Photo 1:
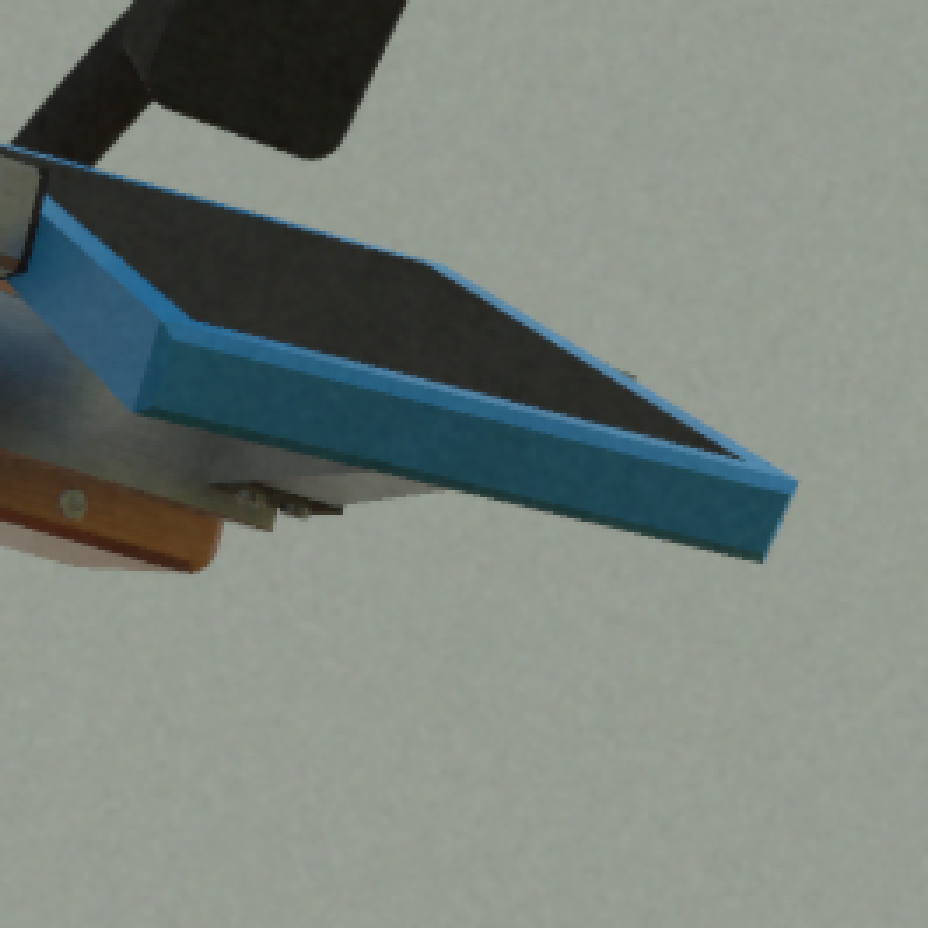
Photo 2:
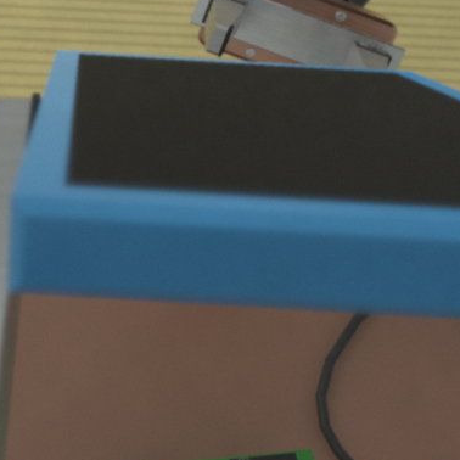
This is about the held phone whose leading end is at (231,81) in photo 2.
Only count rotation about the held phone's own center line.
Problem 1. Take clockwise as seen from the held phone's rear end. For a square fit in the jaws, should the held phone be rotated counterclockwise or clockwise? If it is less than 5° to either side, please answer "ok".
ok
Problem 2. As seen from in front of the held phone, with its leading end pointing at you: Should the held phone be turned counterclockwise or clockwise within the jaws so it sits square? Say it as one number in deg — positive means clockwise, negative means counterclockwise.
3.5
